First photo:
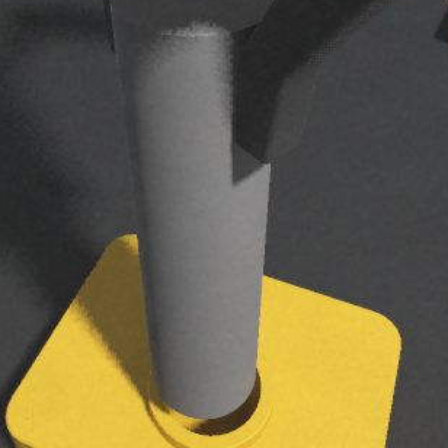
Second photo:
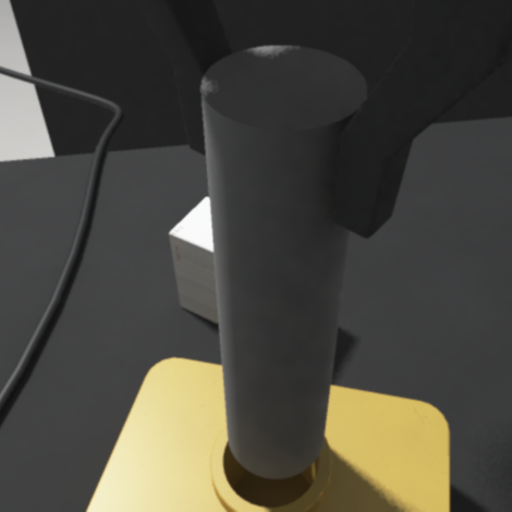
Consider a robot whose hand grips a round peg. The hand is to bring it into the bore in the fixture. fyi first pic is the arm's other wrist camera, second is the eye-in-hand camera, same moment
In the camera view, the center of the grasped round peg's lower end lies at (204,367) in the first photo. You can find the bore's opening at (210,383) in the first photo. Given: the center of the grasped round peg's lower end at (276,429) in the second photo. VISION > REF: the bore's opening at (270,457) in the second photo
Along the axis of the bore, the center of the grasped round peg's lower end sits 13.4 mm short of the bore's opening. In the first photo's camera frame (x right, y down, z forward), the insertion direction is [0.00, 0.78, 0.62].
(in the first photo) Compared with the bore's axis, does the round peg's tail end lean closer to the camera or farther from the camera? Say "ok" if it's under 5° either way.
ok

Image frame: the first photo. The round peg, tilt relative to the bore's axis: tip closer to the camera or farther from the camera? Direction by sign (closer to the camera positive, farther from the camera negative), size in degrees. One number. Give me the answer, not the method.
1

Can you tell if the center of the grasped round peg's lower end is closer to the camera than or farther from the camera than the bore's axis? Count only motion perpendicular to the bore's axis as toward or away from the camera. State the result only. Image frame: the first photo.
closer

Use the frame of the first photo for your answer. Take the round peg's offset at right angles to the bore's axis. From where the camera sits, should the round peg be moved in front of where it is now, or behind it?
behind

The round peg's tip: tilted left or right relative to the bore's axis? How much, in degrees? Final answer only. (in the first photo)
1° right

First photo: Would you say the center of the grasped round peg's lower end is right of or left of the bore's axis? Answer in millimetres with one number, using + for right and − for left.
-2

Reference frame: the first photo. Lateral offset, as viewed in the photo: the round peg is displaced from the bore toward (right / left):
Left

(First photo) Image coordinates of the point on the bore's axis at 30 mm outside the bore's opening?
(212,330)

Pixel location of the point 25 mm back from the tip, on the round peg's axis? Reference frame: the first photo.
(203,318)

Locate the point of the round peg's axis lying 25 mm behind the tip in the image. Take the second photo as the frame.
(277,385)

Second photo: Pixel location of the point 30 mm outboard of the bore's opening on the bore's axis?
(269,407)

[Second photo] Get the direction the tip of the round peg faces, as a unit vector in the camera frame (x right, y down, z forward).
[-0.02, 0.77, 0.64]

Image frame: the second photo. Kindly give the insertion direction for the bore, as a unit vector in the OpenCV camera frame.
[0.00, 0.78, 0.62]

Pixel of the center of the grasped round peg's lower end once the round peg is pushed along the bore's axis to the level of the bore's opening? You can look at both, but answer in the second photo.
(276,451)

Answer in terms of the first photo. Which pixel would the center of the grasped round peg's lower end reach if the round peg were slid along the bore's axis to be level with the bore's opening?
(204,389)

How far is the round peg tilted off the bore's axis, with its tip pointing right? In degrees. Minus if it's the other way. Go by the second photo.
-1
